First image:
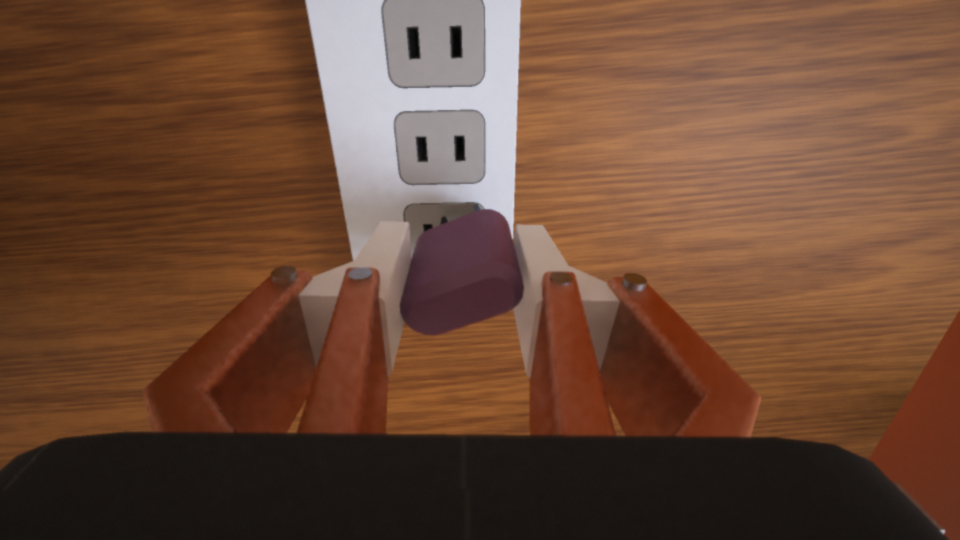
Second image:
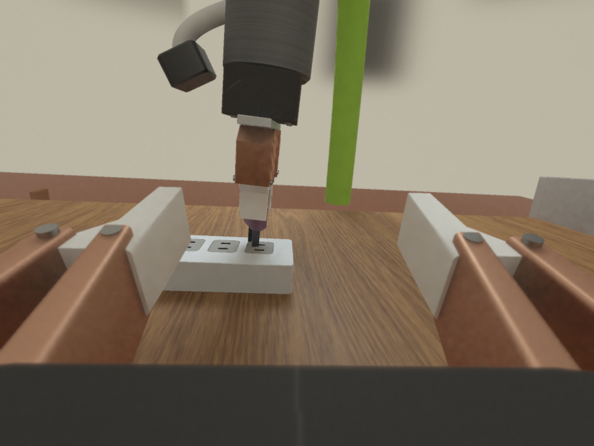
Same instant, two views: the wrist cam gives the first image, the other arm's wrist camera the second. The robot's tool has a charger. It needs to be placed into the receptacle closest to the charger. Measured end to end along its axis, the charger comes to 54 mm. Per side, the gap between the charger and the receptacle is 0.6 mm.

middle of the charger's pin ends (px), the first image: (462, 217)
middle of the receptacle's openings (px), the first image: (445, 234)
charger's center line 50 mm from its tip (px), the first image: (461, 296)
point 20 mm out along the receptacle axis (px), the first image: (442, 257)
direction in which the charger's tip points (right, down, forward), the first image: [-0.01, -0.50, 0.87]
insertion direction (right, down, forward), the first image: [-0.01, -0.45, 0.89]
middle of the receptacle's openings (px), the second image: (259, 247)
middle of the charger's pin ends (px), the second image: (253, 244)
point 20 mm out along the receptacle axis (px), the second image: (260, 225)
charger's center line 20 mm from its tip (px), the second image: (254, 222)
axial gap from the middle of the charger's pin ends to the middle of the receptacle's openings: 0.4 mm
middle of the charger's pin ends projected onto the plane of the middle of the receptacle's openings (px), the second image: (253, 244)
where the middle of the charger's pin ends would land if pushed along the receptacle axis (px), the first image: (462, 217)

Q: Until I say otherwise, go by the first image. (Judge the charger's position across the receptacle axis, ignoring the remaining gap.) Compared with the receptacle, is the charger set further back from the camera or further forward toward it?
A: Further forward

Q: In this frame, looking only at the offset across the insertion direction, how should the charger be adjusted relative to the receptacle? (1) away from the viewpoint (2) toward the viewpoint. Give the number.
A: 1

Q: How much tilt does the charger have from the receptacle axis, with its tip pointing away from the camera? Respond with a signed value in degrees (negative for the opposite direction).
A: -3

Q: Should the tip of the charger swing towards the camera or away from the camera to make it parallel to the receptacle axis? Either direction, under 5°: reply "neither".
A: neither

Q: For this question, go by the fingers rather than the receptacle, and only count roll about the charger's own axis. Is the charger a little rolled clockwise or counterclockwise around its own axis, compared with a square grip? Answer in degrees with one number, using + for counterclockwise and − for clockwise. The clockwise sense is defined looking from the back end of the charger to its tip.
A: +24

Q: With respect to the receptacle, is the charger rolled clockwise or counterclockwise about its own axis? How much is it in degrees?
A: counterclockwise, 21°

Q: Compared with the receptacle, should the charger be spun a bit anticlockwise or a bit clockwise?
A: clockwise
